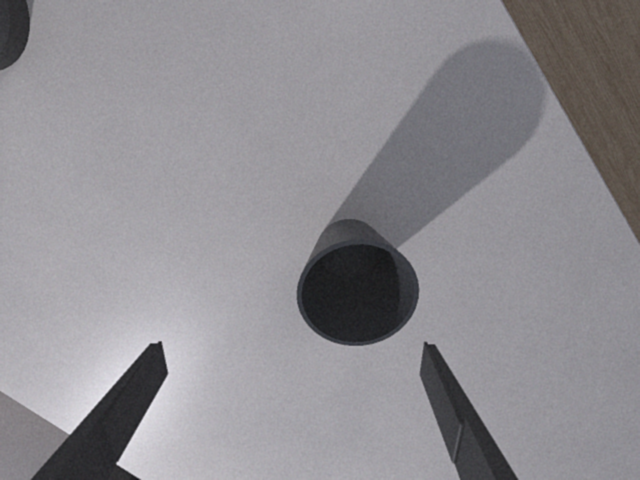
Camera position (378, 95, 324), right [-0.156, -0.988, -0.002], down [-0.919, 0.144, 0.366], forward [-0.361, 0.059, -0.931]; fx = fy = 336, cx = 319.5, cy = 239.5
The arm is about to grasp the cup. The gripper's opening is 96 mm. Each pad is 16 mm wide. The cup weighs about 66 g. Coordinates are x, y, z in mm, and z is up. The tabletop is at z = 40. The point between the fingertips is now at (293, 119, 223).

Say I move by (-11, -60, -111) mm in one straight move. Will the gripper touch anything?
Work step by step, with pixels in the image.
Path of the gripper's tip: (293, 357) to (394, 247)
Height above the table: 183 mm to 71 mm
After 115 mm, a finger hits the cup at (315, 255).
Answer: Yes

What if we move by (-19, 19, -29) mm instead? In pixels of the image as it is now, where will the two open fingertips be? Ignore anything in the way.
(166, 352) and (365, 352)

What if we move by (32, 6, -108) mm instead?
(213, 202) and (363, 203)

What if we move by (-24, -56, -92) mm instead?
(322, 277) and (470, 278)

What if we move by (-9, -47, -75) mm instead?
(303, 270) and (467, 271)
